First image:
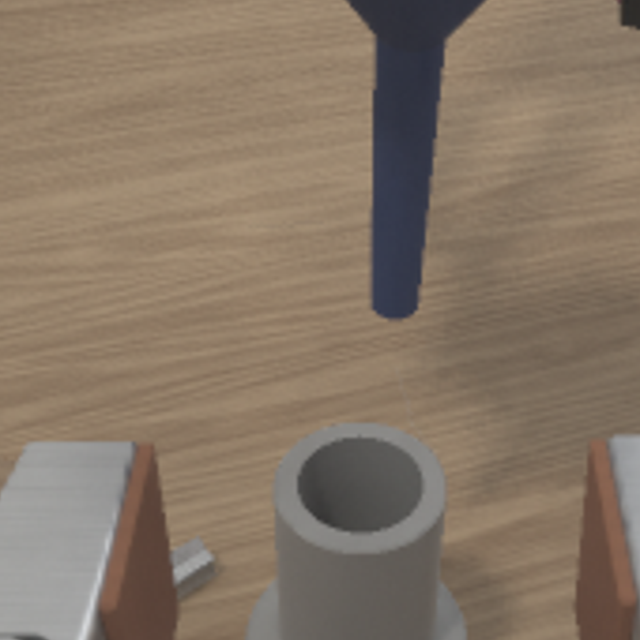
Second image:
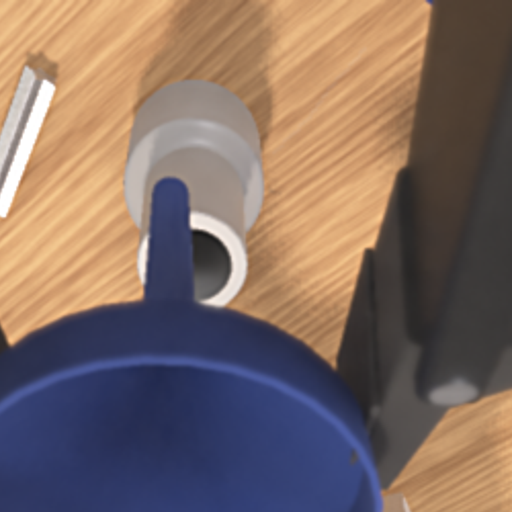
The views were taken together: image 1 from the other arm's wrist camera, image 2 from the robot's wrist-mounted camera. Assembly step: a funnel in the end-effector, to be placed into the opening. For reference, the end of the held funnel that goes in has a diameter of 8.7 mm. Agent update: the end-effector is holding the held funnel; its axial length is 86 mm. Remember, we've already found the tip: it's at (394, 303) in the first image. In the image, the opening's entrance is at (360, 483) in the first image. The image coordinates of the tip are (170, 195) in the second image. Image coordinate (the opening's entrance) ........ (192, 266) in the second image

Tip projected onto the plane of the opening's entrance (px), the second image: (172, 162)
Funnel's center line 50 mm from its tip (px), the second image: (167, 355)
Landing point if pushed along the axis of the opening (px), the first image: (391, 372)
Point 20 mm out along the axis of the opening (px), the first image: (362, 380)

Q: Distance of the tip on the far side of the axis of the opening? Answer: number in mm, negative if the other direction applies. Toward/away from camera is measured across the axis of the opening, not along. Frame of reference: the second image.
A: -22

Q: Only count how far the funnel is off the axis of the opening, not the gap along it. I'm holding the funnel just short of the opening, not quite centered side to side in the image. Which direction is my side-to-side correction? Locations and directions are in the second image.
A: Rightward.

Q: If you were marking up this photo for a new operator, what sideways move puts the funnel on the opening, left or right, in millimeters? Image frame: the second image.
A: Right, 5 mm
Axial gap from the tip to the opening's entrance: 14 mm
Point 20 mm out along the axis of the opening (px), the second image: (191, 317)

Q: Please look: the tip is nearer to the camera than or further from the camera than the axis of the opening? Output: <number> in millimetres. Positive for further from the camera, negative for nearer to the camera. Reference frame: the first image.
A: +22

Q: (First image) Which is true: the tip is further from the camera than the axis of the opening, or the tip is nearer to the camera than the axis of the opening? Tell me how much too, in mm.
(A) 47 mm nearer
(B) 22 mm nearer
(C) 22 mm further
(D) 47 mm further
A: C
